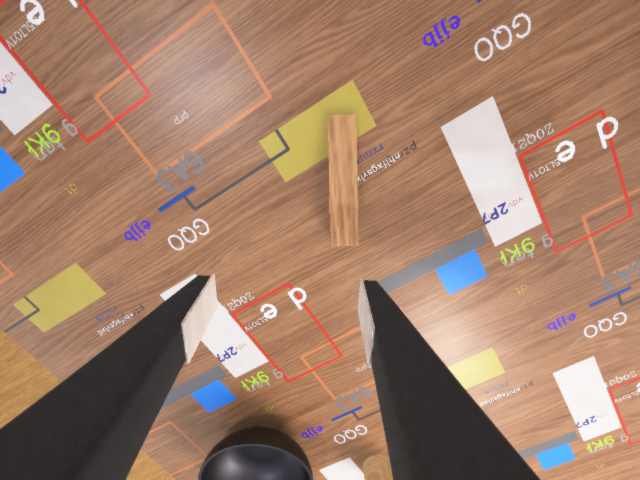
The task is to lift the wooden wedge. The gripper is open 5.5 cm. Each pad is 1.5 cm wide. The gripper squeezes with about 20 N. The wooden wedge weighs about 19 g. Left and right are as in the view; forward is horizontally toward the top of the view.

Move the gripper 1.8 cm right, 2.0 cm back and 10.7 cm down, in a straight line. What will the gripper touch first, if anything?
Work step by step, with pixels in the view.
Path of the gripper's tip: [287, 292] to [327, 238]
Height above the table: 16.8 cm to 6.1 cm
Nothing is in the way.
Answer: Nothing
